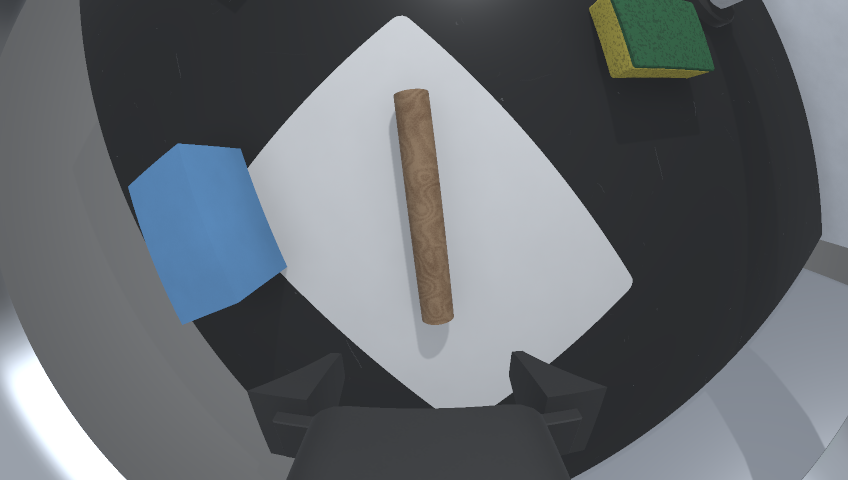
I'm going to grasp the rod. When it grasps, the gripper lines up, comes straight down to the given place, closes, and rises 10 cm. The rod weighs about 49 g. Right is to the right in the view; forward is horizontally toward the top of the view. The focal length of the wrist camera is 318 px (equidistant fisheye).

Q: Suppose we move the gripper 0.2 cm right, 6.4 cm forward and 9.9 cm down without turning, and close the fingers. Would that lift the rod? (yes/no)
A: yes

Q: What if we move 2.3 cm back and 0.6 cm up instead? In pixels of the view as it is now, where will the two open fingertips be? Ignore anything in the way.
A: [346, 407] and [506, 406]

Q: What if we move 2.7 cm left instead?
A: [291, 360] and [453, 366]

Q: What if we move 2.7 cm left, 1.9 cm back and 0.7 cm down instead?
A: [303, 382] and [452, 387]

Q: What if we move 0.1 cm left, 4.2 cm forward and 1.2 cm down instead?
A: [340, 275] and [511, 274]

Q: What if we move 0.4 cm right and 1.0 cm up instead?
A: [346, 377] and [523, 374]

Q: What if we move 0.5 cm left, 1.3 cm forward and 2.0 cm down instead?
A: [340, 323] and [494, 322]

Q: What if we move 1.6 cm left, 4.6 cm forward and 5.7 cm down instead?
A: [335, 245] and [467, 244]
